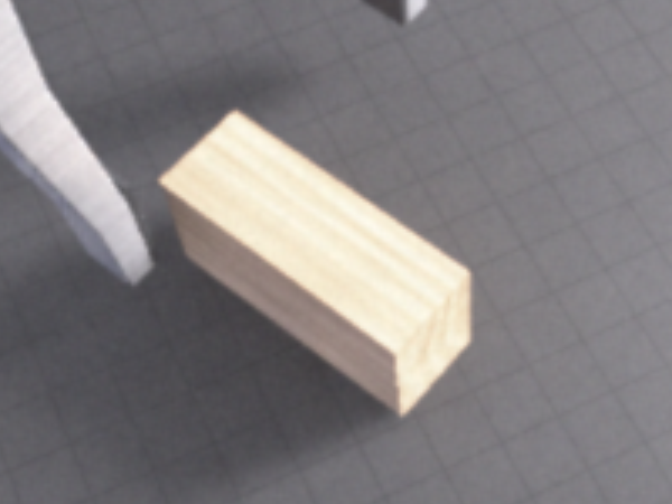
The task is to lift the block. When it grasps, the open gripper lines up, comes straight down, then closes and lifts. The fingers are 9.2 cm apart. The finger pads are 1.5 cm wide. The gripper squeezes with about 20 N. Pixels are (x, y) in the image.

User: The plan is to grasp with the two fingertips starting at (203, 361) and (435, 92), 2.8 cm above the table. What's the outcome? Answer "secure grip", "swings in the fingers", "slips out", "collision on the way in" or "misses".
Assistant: secure grip
